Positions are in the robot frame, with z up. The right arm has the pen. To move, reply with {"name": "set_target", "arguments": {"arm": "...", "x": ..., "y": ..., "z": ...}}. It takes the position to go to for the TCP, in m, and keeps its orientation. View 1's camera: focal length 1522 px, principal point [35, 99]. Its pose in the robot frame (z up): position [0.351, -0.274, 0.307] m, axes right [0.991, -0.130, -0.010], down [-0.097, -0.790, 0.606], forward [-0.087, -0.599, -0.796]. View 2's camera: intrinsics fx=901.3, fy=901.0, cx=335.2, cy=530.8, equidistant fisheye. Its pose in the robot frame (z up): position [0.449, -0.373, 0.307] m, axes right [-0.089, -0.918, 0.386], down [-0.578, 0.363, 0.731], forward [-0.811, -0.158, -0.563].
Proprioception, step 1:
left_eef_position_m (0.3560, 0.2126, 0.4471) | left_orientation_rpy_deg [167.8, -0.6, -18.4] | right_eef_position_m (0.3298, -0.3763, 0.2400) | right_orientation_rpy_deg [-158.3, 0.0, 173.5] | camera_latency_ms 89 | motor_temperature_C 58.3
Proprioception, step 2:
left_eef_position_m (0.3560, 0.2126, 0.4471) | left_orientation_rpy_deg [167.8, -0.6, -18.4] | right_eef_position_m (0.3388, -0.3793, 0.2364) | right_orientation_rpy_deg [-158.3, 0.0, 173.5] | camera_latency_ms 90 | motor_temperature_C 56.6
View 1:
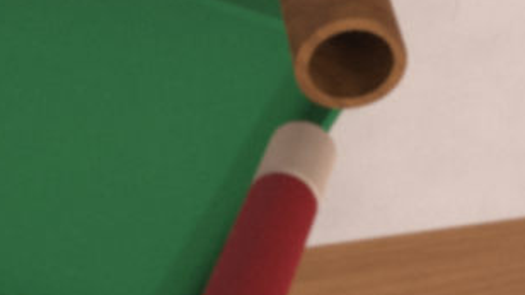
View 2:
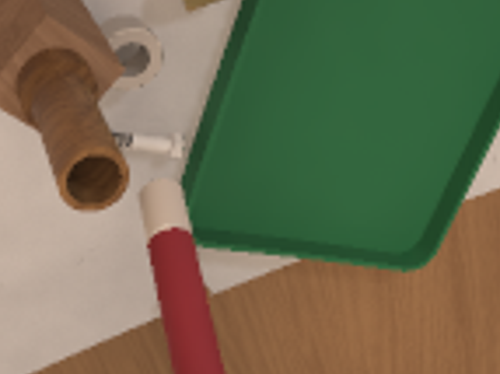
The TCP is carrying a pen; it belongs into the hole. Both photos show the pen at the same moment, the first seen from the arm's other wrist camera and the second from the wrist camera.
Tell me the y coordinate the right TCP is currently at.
-0.3793 m
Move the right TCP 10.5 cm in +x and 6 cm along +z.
{"name": "set_target", "arguments": {"arm": "right", "x": 0.4438, "y": -0.3793, "z": 0.2964}}
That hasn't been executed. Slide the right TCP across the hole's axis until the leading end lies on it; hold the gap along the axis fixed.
{"name": "set_target", "arguments": {"arm": "right", "x": 0.3444, "y": -0.3689, "z": 0.2364}}
